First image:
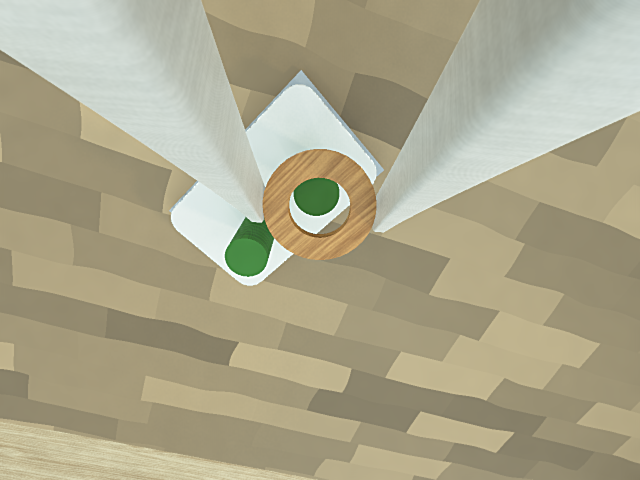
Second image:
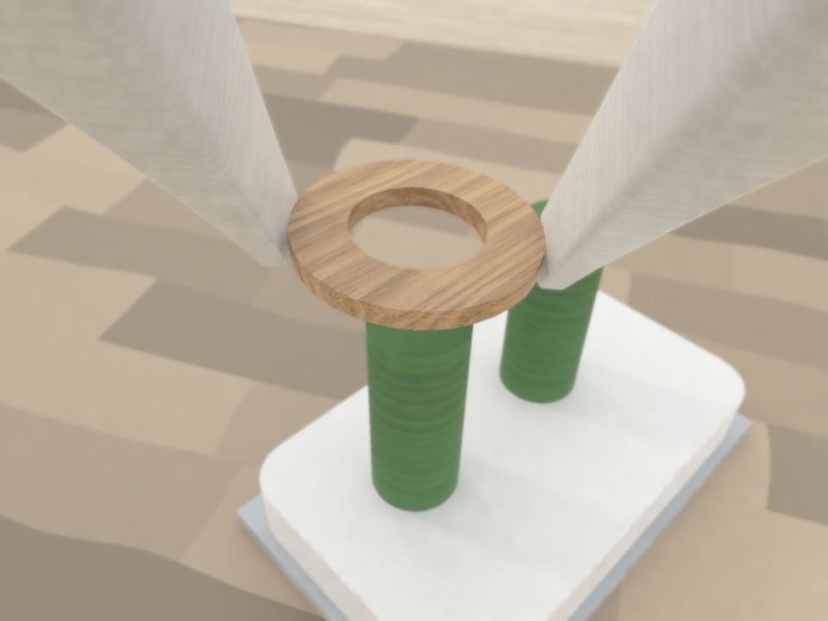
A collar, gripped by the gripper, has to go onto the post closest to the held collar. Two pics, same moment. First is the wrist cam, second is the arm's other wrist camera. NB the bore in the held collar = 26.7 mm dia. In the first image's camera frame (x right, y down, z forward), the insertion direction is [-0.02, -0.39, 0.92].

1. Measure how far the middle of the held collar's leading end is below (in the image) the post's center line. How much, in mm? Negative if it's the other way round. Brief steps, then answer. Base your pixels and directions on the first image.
Leading end at (319, 205), post at (316, 194)
Gap along the axis ≈ 19.4 mm
Pushed straight on, it lands at (318, 194)
Its miss has a component of 0.6 px toward the bottom of the picture
Scale that way ≈ 1.97 px/mm
Offset = 0.6 / 1.97 = 0.3 mm
Answer: 0.3
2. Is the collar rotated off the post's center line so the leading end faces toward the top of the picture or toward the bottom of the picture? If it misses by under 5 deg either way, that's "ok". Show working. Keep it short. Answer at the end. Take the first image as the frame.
Leading end at (319, 205)
10 mm back along its center line: (319, 212)
If it were straight, that would be at (320, 212)
The difference has a component of 0.1 px toward the top of the picture
At about 2.33 px/mm, that's 0.1 / 2.33 = 0.0 mm
Its rear end leans asin(0.0 / 10) = 0° that way
Answer: ok
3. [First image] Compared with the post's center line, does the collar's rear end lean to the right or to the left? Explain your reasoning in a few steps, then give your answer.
Leading end at (319, 205)
10 mm back along its center line: (319, 212)
If it were straight, that would be at (320, 212)
The difference has a component of 1.1 px to the left
At about 2.44 px/mm, that's 1.1 / 2.44 = 0.5 mm
Its rear end leans asin(0.5 / 10) = 3° that way, so its leading end points to the right
Answer: Left
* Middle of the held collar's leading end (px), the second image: (416, 244)
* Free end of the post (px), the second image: (419, 319)
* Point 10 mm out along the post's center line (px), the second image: (420, 282)
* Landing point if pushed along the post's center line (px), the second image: (414, 318)
